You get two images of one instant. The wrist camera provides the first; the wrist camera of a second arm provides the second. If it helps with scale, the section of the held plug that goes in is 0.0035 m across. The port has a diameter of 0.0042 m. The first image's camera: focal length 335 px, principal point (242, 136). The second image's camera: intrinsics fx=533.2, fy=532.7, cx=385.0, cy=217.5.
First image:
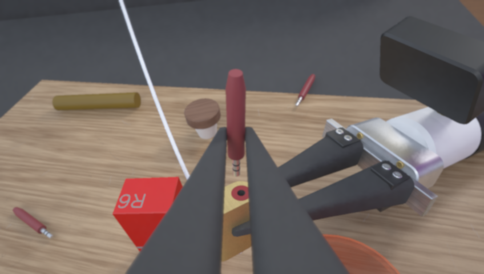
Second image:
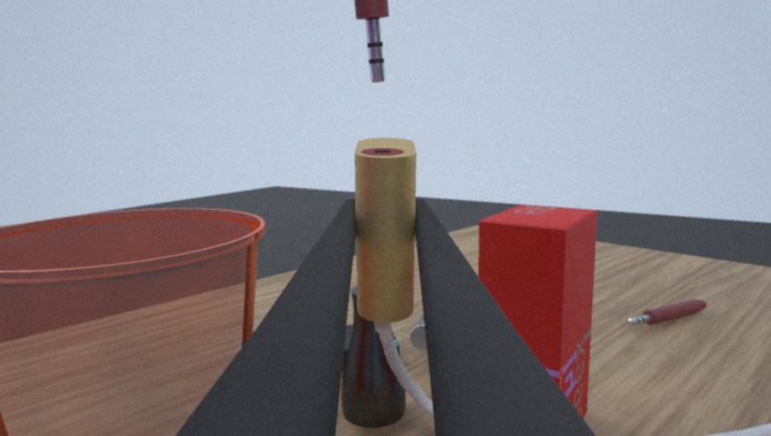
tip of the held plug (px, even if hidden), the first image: (236, 174)
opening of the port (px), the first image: (241, 192)
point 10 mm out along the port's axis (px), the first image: (240, 179)
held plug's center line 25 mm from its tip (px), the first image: (236, 136)
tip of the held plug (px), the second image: (378, 82)
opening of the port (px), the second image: (382, 151)
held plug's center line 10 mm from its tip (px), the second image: (374, 36)
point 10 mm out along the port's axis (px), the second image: (382, 108)
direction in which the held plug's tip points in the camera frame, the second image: [0.09, 0.95, 0.28]
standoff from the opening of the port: 16 mm
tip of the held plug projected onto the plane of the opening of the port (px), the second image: (378, 149)
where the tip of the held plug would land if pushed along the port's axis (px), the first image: (237, 196)

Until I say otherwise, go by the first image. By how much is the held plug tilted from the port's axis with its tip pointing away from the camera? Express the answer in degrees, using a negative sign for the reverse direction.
+5

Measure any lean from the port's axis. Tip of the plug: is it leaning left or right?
Left.

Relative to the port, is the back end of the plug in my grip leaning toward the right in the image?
Yes

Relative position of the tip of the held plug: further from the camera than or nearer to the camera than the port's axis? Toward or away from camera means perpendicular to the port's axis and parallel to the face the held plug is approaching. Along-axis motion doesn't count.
nearer

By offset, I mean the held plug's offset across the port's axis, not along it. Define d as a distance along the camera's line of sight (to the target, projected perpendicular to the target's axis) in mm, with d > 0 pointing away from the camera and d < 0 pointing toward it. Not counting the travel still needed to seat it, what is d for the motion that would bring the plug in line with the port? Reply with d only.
2

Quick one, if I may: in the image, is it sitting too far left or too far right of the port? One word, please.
left
